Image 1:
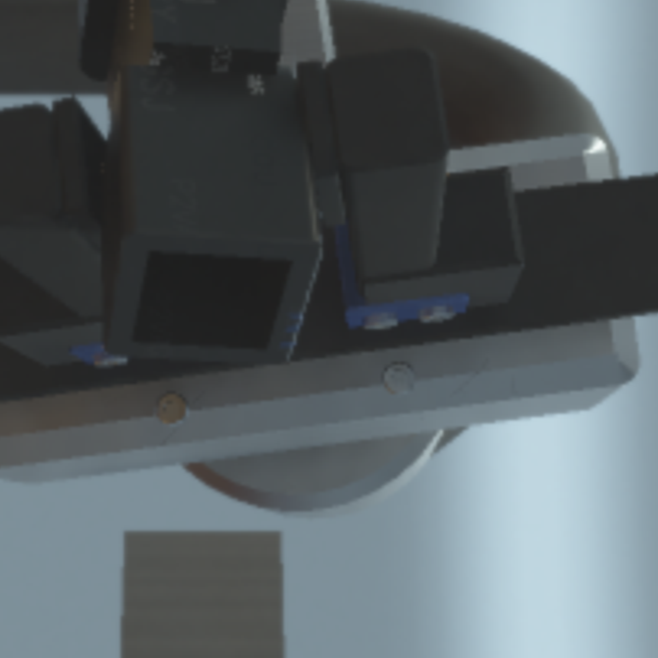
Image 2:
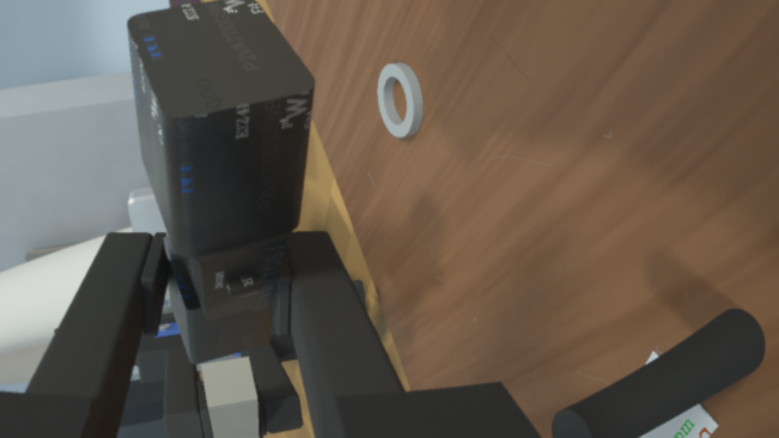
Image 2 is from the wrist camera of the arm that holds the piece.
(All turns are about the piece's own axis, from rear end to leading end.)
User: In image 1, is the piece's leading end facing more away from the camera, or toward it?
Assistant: toward

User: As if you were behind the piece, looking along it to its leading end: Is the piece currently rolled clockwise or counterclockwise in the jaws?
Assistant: counterclockwise

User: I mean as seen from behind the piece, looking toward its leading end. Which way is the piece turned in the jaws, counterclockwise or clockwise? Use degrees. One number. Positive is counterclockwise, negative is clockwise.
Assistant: +18
